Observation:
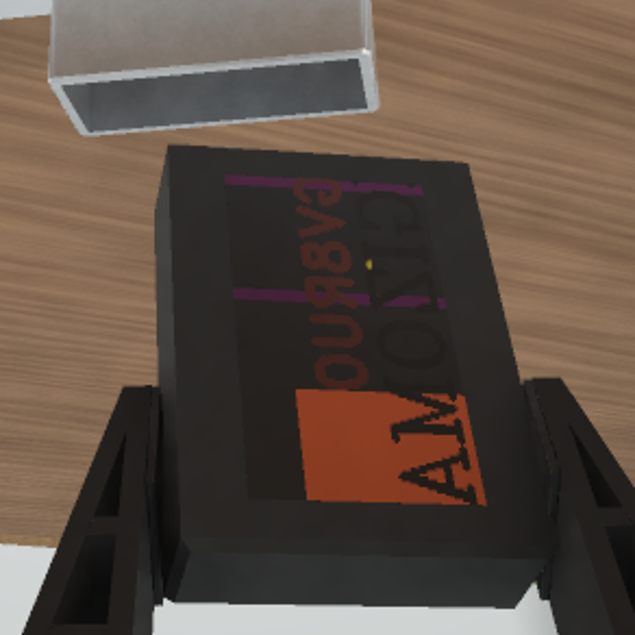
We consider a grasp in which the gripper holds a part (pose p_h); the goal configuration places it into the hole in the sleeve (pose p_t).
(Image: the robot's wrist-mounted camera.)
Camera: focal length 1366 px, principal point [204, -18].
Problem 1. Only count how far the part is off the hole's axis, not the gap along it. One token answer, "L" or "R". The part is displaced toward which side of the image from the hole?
R
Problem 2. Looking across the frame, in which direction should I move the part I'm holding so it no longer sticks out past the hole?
To the left.
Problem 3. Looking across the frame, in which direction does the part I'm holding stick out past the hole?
To the right.
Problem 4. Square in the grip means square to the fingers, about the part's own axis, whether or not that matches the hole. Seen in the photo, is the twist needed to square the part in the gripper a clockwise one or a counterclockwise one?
It's a counterclockwise twist.
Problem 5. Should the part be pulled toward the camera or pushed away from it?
pushed
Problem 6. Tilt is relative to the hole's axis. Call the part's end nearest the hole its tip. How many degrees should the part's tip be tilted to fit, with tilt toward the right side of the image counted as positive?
2.9°
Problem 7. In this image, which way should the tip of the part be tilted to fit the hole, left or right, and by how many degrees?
Right, 2.9 degrees
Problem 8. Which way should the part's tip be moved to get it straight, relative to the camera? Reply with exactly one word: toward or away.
toward
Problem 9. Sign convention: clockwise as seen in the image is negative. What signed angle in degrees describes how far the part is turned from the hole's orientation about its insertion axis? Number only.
-19.2
